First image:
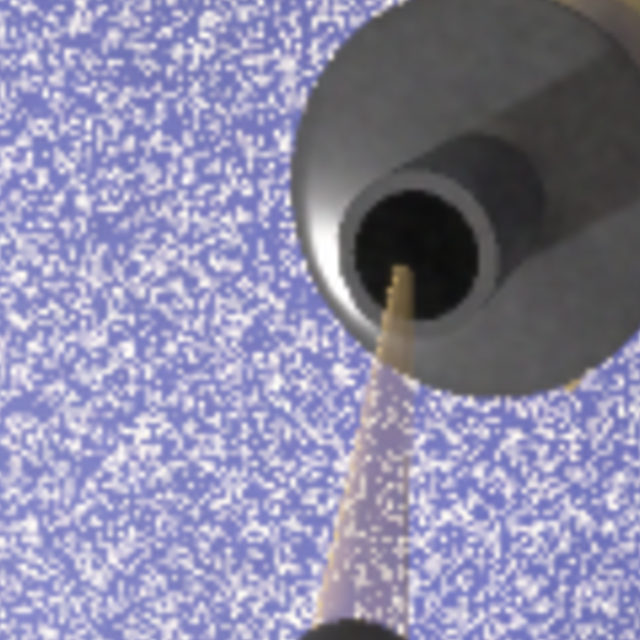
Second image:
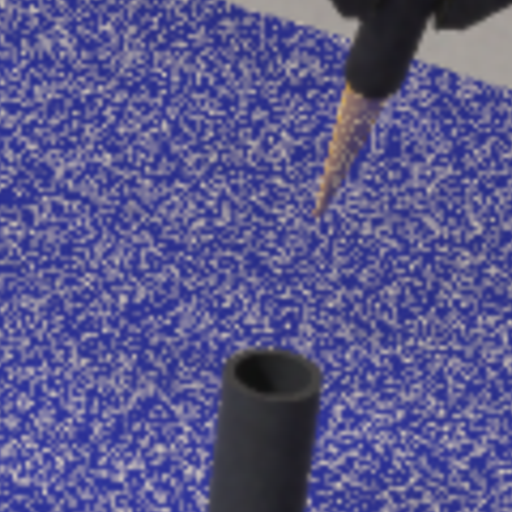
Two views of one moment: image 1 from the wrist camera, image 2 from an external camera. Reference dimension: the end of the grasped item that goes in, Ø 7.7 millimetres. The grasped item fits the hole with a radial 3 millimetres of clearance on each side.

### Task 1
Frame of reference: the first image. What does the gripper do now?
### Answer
Tilt the grasped item's tail end 3.3 deg to the left and 29.4 deg toward the top of the picture, pivoting on its tip. Shift the grasped item 4.6 mm to the left and 3.0 mm toward the bottom of the picture. Then slide it straight in.
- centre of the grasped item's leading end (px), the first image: (403, 273)
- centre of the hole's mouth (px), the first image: (416, 256)
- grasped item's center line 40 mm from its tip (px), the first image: (365, 596)
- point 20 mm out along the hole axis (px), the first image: (380, 285)
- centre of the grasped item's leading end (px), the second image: (317, 215)
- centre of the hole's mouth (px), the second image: (272, 374)
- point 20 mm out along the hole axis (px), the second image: (284, 279)
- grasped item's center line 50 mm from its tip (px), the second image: (377, 64)
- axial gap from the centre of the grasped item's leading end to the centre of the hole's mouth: 31.8 mm
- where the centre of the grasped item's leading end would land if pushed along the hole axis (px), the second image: (297, 366)
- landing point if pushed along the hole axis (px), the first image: (457, 228)
